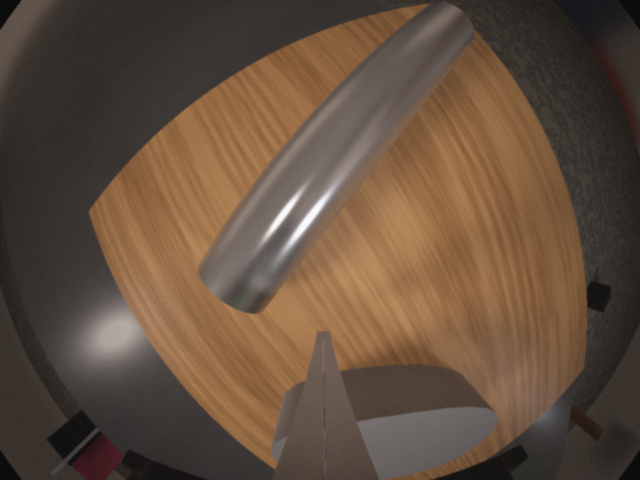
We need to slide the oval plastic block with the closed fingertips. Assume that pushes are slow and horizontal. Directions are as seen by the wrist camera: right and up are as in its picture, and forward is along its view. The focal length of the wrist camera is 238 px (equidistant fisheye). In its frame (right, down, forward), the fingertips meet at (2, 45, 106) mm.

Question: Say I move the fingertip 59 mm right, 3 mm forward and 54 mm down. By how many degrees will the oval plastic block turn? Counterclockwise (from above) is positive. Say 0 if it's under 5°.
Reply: -18
